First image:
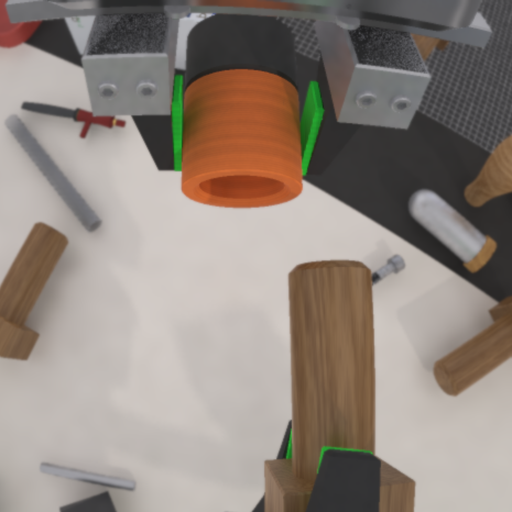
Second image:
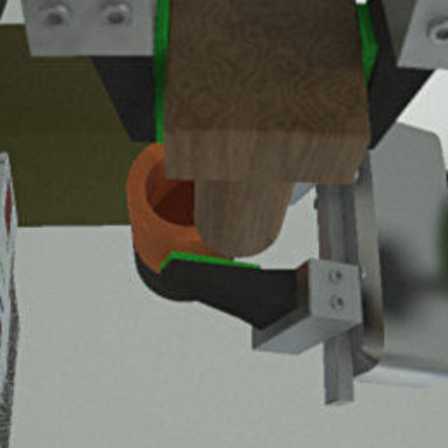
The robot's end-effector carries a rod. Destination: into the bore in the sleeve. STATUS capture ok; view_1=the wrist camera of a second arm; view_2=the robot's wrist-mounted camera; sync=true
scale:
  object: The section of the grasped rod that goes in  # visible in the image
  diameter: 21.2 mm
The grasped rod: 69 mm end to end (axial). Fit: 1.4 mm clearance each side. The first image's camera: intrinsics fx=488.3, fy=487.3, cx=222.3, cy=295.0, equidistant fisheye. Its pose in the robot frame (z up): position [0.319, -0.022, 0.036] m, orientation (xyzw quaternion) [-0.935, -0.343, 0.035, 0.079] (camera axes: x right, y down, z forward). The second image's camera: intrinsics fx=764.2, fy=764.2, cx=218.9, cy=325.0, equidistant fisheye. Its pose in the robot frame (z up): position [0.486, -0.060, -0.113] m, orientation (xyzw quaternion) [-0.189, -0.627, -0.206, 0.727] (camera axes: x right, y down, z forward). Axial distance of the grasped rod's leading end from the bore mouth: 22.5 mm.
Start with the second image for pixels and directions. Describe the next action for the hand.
Move the rod 13.9 mm left and 19.9 mm to the far side. Then slide it straight in.
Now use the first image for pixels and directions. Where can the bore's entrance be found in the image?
x=241, y=191
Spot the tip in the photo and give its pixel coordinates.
x=329, y=265
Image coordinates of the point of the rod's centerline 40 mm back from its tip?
x=333, y=423
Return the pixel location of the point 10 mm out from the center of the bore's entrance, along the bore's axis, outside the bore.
x=241, y=226
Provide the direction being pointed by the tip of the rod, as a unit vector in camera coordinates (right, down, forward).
[-0.03, -1.00, 0.08]
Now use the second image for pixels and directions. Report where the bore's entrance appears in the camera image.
x=187, y=185
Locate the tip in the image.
x=238, y=220
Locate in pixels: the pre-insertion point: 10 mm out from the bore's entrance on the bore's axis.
x=188, y=167
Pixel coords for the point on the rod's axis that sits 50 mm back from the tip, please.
x=256, y=111
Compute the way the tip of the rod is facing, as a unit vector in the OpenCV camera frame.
[-0.04, 0.27, 0.96]
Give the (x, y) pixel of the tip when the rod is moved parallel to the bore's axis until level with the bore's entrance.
x=231, y=255
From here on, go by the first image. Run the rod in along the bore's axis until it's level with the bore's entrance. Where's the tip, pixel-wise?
x=325, y=180
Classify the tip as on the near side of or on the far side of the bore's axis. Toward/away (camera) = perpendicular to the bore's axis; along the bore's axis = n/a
Near side
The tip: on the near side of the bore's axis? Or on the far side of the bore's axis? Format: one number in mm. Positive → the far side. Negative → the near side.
-8.1
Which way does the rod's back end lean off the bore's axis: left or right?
Right
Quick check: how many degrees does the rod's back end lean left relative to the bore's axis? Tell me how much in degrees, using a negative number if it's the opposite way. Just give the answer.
-2
